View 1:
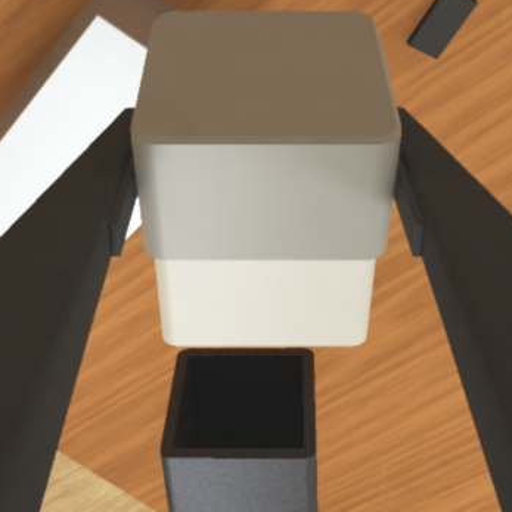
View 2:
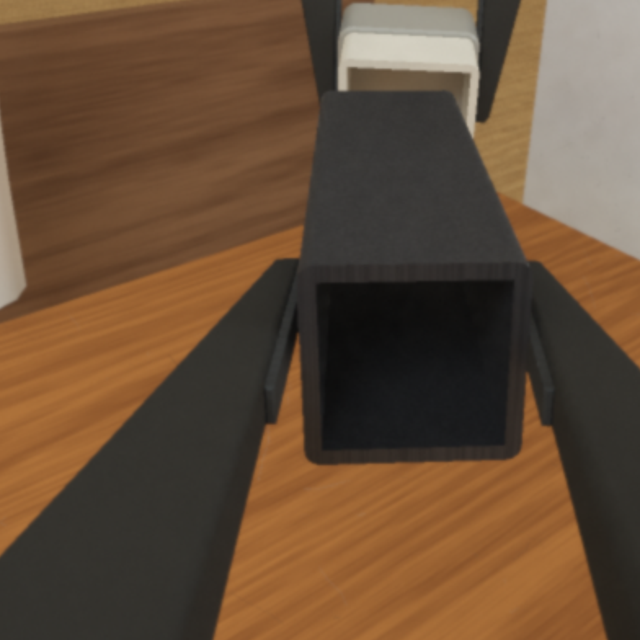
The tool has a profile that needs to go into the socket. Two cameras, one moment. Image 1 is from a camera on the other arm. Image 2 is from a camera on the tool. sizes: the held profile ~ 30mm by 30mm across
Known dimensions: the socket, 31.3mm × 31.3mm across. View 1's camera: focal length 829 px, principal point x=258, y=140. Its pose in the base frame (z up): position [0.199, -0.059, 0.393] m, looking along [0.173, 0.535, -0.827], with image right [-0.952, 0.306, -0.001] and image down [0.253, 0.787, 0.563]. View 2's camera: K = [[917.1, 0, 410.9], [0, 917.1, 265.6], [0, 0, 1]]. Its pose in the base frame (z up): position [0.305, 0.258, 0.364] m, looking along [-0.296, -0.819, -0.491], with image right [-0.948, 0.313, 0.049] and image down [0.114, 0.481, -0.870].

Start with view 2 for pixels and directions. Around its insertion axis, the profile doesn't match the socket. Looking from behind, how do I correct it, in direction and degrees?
Clockwise by 2°

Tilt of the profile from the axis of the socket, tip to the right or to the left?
left

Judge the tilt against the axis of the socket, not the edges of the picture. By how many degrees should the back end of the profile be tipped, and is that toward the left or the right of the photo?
3°, toward the left.

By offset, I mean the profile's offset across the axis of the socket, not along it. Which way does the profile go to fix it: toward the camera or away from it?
Away from the camera, 6 mm.

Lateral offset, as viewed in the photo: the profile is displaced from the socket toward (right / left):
Left

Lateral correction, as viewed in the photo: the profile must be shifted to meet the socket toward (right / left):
Right

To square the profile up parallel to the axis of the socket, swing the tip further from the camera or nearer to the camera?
nearer
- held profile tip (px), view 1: x=241, y=399
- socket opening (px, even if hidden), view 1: x=264, y=270
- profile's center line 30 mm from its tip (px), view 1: x=249, y=498
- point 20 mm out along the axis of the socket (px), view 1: x=263, y=340
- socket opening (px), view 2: x=406, y=127
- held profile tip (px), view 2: x=388, y=155
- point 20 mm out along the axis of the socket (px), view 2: x=406, y=160
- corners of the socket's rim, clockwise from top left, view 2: x=347, y=66, x=471, y=72, x=461, y=183, x=345, y=178
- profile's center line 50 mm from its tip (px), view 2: x=398, y=236
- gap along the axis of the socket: 31 mm
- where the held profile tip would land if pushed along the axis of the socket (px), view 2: x=390, y=104
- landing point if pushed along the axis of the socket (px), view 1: x=239, y=294
